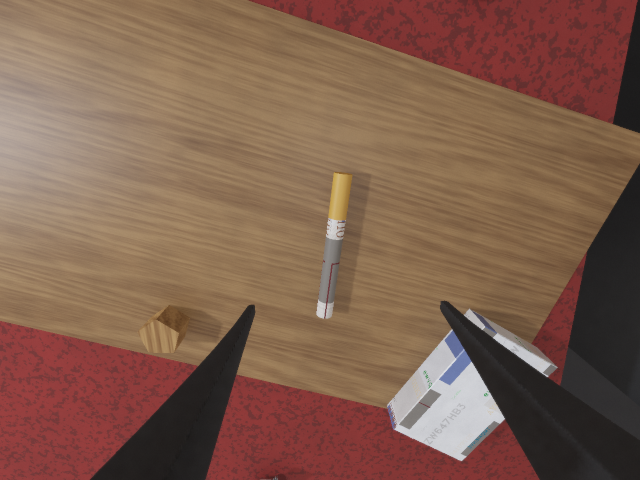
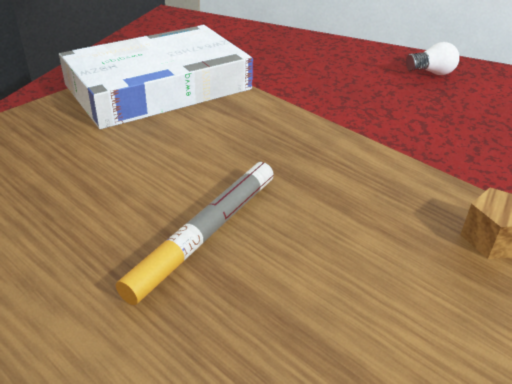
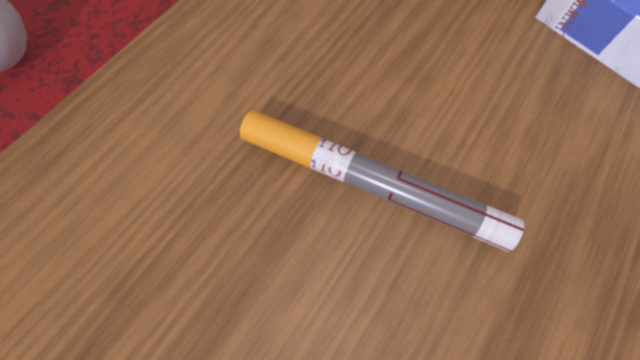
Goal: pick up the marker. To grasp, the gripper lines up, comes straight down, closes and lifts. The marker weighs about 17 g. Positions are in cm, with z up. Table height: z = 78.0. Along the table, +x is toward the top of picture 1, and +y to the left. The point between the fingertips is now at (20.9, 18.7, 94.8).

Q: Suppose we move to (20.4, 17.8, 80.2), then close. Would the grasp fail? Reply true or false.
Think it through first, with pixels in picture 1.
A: Open fingertips: (299, 224) and (386, 222)
Their height above the table: 2.2 cm
Way in: clear.
Between the pads: nothing. They close 0.6 cm short of it.
Answer: true
